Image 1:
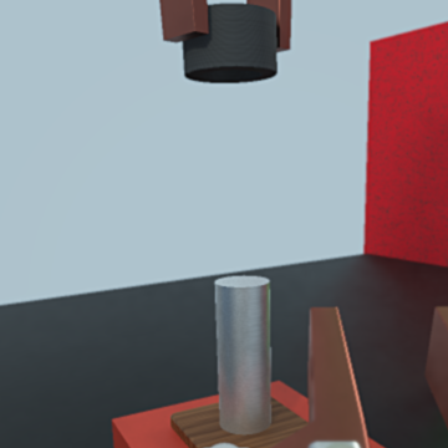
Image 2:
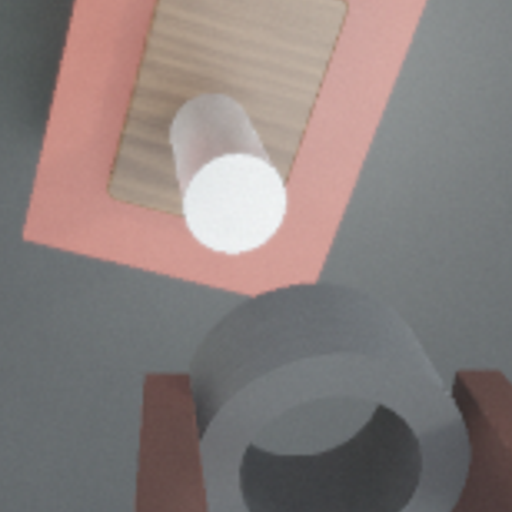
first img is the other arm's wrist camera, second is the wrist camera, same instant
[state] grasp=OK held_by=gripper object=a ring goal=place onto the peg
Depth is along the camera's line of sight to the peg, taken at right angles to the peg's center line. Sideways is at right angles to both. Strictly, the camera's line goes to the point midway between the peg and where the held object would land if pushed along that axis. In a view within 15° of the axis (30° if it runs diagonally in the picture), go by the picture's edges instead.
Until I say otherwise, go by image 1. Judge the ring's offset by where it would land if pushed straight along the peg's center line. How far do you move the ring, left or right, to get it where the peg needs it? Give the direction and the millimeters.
2.3 mm right
